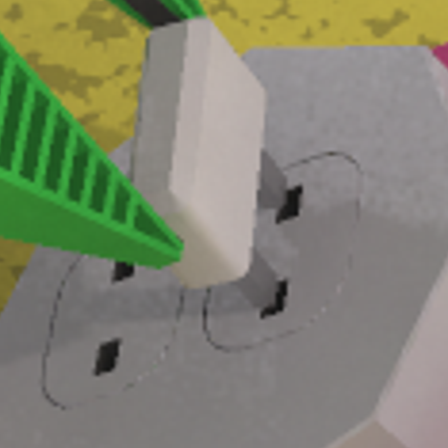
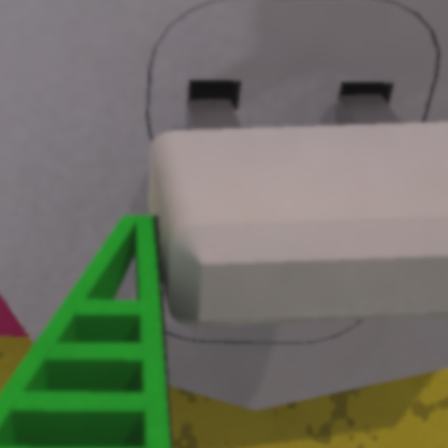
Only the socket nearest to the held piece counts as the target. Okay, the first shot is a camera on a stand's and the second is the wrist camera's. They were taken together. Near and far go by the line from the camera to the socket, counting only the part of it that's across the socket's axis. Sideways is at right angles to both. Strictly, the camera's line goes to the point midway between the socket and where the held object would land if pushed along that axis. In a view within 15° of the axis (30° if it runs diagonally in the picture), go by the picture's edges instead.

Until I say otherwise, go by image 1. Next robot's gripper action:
Swing the held piece's rear end 6 degrees toward the bottom of the picture and 10 degrees further from the camera, pivoting on its tip. Shift the held piece 0.0016 m nearer to the camera. Then slide it straight in.
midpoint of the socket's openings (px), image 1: (281, 250)
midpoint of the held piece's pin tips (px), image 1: (272, 244)
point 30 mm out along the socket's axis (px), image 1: (180, 158)
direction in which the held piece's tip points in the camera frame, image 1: [0.49, 0.53, 0.69]
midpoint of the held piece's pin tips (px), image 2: (281, 108)
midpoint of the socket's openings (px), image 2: (289, 96)
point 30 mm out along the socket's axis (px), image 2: (324, 239)
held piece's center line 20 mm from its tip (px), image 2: (316, 175)
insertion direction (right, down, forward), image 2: [0.03, -0.61, 0.79]
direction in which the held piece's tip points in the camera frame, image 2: [-0.03, -0.45, 0.89]
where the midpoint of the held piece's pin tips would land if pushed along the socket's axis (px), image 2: (280, 102)
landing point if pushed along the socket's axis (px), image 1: (277, 248)

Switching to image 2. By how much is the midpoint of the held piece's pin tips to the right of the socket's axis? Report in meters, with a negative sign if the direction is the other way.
-0.0014
